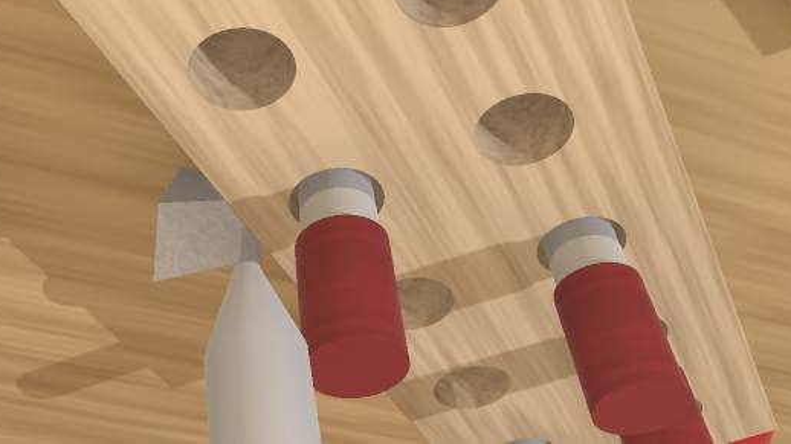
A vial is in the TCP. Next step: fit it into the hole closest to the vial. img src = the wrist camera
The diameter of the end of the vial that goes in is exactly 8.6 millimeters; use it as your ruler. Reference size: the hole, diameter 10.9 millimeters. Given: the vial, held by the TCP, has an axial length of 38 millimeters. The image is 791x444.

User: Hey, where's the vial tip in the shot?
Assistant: x=246, y=267

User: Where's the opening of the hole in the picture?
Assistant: x=242, y=70

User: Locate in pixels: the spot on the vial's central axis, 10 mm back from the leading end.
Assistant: x=258, y=380

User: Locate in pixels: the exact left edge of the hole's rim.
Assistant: x=187, y=71

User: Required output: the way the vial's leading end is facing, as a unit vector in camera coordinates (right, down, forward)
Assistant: [-0.13, -0.75, 0.65]

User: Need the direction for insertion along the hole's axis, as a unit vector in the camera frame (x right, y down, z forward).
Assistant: [-0.05, -0.61, 0.79]

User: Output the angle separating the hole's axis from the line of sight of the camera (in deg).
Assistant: 40°

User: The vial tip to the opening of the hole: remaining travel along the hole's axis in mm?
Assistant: 19.6 mm

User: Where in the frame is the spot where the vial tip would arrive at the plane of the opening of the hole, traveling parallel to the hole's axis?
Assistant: x=243, y=114

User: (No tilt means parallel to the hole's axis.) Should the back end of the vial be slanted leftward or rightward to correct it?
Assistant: It should be slanted leftward.

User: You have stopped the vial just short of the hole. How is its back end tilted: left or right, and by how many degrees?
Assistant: Right, 5°

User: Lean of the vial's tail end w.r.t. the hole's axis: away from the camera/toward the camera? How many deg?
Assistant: away, 11°

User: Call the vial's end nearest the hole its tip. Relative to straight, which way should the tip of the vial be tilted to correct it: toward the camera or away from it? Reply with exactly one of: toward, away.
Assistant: away

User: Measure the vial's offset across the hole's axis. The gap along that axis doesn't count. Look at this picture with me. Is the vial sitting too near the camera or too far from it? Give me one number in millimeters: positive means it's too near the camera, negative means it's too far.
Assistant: -5.9 mm

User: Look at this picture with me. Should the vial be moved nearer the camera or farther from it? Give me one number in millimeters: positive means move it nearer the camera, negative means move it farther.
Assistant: +5.9 mm
